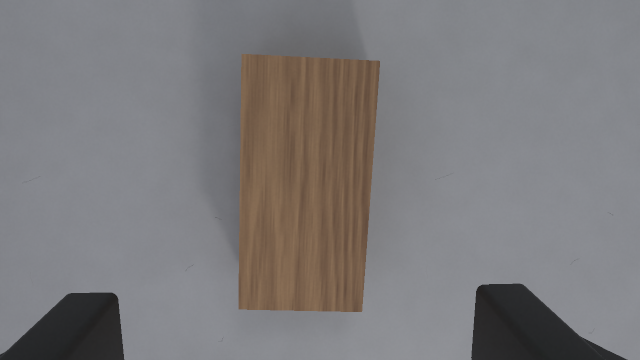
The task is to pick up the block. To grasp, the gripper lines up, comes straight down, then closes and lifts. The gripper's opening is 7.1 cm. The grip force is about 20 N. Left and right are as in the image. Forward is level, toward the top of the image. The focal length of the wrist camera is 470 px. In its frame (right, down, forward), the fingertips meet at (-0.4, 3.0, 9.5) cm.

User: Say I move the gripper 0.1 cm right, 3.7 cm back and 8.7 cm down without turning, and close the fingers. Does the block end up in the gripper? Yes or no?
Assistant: Yes

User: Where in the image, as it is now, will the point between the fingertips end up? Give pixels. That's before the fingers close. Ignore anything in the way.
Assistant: (303, 298)

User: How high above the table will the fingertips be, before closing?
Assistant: 1.5 cm
